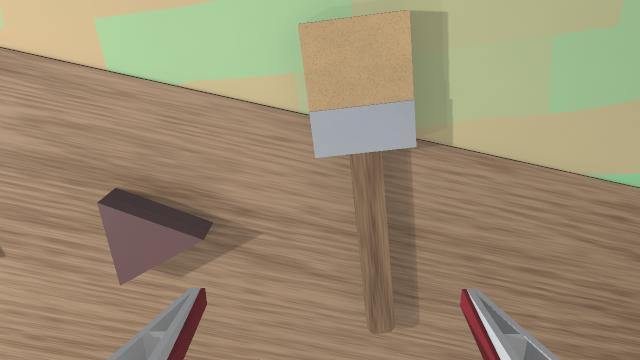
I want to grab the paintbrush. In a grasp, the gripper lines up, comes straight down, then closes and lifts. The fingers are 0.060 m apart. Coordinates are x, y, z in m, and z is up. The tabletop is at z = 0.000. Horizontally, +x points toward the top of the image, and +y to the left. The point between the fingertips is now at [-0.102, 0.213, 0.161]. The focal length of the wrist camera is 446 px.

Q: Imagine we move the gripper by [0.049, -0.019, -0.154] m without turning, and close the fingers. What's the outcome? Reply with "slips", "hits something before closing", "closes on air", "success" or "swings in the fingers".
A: hits something before closing

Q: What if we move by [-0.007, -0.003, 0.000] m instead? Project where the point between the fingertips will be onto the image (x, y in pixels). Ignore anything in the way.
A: [345, 319]

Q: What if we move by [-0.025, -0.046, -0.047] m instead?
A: [463, 279]

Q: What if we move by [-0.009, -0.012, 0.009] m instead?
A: [385, 354]

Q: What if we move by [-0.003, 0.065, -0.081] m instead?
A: [173, 183]

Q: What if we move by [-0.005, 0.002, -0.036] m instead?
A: [325, 241]

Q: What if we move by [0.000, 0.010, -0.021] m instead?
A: [296, 252]
